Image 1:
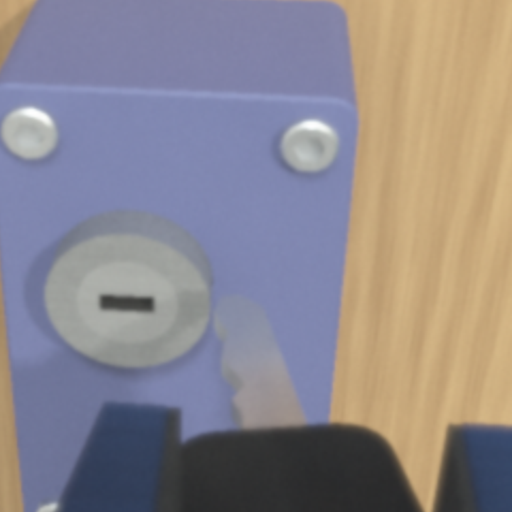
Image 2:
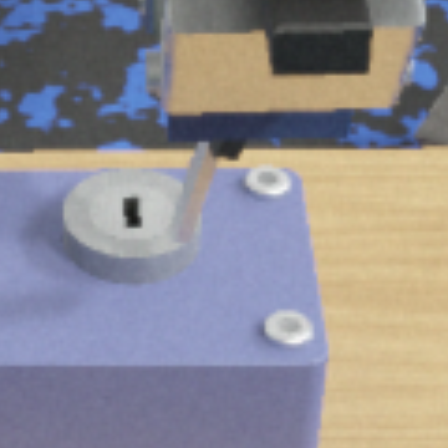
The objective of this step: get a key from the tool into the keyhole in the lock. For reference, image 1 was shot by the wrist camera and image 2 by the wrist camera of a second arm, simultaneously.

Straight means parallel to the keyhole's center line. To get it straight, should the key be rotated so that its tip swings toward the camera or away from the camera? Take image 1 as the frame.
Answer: Toward the camera
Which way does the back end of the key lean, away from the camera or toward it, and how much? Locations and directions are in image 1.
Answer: Toward the camera, 11 degrees.
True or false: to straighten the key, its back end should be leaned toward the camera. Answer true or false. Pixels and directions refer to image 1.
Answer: false
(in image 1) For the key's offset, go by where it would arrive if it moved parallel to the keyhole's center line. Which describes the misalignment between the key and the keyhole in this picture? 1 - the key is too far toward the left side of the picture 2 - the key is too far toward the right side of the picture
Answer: 2
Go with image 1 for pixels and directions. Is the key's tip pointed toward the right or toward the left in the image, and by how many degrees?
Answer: Toward the left, 10°
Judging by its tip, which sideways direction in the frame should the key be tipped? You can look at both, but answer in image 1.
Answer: Right
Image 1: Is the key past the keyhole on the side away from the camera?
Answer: No
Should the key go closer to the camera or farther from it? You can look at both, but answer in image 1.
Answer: Farther
